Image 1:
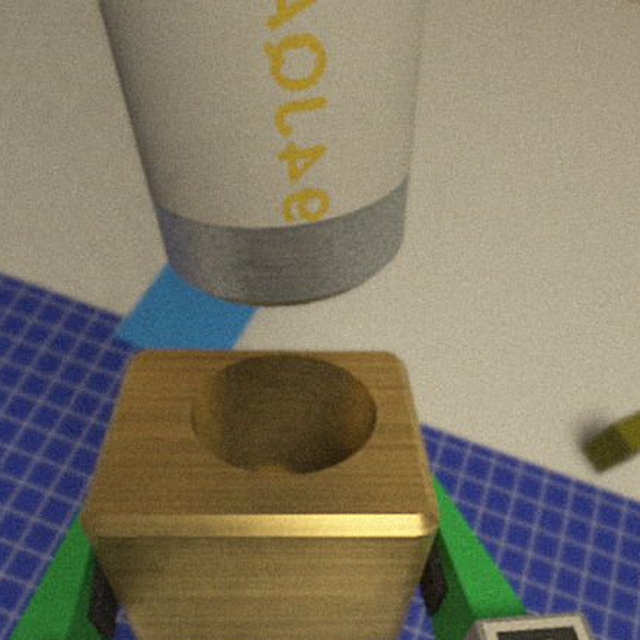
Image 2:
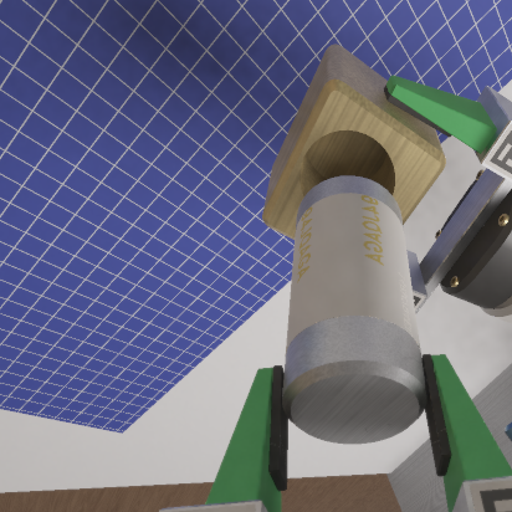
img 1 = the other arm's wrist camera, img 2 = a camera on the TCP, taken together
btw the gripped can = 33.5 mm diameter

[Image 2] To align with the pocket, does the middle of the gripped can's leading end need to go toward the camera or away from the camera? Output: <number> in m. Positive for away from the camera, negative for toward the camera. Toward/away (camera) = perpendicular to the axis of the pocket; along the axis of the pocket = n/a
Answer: 0.0004

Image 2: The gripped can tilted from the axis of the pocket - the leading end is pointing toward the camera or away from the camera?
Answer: toward

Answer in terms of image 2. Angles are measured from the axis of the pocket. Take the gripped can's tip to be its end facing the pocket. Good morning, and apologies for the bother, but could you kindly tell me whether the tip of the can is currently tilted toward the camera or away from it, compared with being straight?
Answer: Toward
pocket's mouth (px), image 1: (284, 408)
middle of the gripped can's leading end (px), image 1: (285, 248)
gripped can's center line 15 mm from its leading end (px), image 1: (274, 125)
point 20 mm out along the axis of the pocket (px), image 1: (282, 307)
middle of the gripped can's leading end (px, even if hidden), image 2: (349, 222)
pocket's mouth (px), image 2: (347, 181)
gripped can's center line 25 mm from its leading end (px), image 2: (351, 274)
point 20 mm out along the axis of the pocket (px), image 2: (348, 209)
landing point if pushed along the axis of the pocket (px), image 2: (348, 180)
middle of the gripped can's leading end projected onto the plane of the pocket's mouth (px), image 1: (286, 408)

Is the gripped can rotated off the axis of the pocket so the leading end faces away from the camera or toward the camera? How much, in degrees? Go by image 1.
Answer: 3° away

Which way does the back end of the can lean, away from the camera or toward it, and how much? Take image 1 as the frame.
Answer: Toward the camera, 3 degrees.

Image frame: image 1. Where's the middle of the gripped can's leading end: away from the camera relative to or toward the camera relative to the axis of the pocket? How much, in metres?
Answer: 0.0001 m away
